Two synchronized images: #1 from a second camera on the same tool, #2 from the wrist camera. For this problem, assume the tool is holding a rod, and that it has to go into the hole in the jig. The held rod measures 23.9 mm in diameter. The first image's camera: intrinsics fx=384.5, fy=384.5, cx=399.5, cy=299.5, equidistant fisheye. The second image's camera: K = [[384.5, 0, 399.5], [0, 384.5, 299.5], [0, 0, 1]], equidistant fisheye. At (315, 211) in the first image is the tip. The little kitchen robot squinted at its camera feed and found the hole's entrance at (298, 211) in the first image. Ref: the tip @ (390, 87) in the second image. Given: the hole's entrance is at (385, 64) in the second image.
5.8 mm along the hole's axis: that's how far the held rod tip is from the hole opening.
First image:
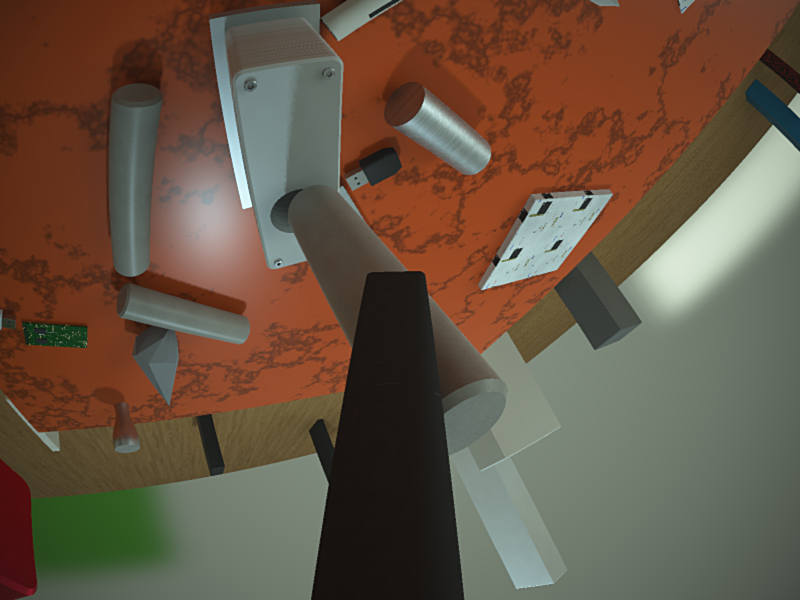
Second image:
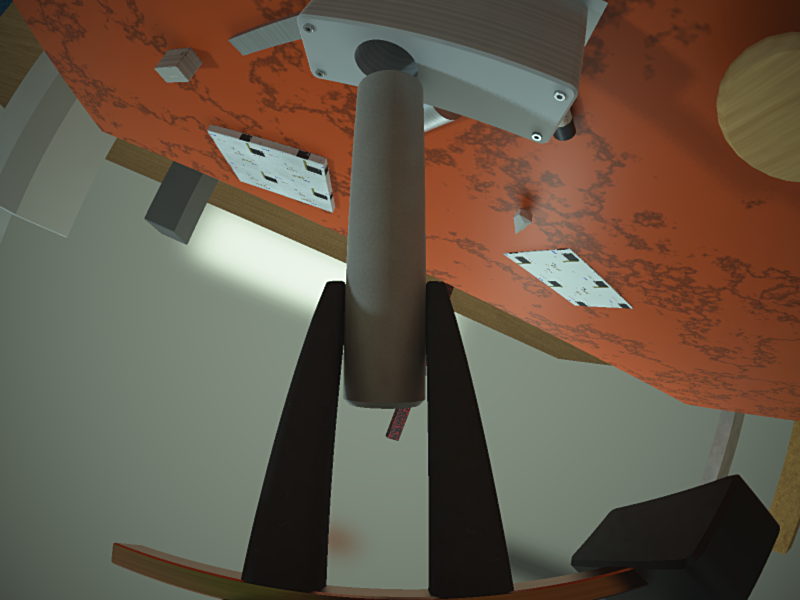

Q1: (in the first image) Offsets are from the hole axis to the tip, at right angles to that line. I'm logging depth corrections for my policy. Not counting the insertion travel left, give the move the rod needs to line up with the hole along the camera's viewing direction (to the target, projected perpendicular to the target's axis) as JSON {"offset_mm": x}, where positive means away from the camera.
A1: {"offset_mm": 2.6}
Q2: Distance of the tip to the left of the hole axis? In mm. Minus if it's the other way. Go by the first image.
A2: -6.6
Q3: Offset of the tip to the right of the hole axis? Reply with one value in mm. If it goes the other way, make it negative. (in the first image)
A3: 6.6
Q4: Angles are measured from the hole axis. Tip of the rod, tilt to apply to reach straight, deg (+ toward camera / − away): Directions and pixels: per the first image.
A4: 19°
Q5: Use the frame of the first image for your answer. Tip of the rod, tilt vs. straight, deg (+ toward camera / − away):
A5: -19°
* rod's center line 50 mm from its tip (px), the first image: (358, 274)
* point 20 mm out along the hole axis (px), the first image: (311, 245)
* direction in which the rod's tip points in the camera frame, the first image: [-0.43, -0.56, 0.71]
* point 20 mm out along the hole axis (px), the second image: (364, 102)
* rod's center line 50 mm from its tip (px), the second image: (387, 210)
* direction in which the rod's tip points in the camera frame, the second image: [0.01, -0.99, 0.16]
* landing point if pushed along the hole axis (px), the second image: (396, 77)
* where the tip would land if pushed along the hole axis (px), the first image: (311, 201)
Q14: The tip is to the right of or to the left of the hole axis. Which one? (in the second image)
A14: right
